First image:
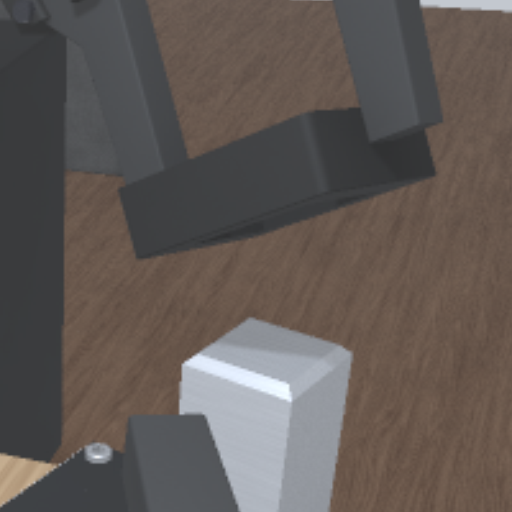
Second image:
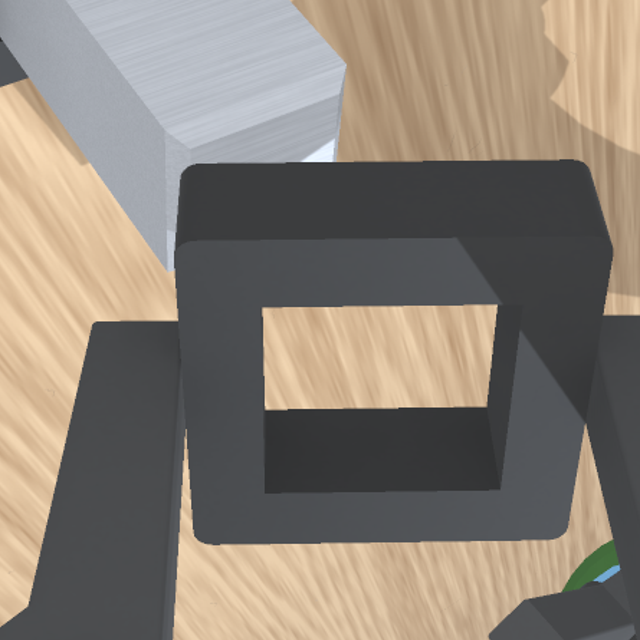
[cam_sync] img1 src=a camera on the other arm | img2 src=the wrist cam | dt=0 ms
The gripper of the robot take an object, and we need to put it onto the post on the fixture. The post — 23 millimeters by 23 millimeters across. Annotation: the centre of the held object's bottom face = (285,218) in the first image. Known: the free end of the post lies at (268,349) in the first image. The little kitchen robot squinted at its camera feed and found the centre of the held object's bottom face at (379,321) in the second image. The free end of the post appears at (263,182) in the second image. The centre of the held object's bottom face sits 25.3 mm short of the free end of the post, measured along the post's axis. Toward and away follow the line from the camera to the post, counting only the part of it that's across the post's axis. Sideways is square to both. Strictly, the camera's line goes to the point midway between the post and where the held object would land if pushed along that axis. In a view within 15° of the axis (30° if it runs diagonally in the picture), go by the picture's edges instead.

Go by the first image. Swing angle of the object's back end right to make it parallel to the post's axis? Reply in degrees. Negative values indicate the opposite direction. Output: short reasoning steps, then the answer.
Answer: Leading end at (285,218)
10 mm back along its center line: (271,163)
If it were straight, that would be at (291,164)
The difference has a component of 20.4 px left
At about 5.82 px/mm, that's 20.4 / 5.82 = 3.5 mm
Its back end leans asin(3.5 / 10) = 20° that way, so its leading end points right
Answer: 20
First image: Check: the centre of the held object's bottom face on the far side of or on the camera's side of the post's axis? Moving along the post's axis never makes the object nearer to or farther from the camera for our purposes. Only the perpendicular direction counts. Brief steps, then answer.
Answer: The first image: leading end at (285,218), post at (268,349)
The second image: leading end at (379,321), post at (263,182)
Let g be the gap along the axis, d the offset away from the first image's camera, and s the offset to the right in the first image
s ≈ 0.5 mm
In the first image it looks 23.5 mm out along the axis: 0.89 g + 0.46 d = 23.5
In the second image it looks 19.0 mm out along the axis: 0.8 g - 0.6 d + 0.01 s = 19.0
Solving: g = 25.3 mm, d = 2.1 mm
Answer: Far side
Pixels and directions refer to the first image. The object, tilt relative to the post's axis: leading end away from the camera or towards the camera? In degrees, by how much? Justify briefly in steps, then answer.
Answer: If it were straight, the object would be seen about 68° from end-on
It's seen about 94° from end-on
Its back end leans 94 - 68 = 26° away from the camera, so its leading end points towards the camera
Answer: Towards, 26°
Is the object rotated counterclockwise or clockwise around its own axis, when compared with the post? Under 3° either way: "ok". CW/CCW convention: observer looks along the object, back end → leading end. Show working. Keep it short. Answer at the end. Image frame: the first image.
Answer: Across its leading end, its midline runs from (195,249) to (388,183)
Matched to the post, that would run from (195,249) to (388,183)
So it's rolled about 0°
Answer: ok
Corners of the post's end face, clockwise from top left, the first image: (197,353), (250,317), (339,344), (288,384)
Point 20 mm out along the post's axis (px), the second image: (355,299)
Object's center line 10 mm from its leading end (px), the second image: (385,383)
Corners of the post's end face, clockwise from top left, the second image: (190,149), (339,94), (327,211), (190,266)
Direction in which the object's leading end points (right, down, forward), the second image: [-0.02, -0.66, 0.75]
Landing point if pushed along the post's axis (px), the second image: (259,170)
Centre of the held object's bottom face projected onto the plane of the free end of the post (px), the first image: (271,344)
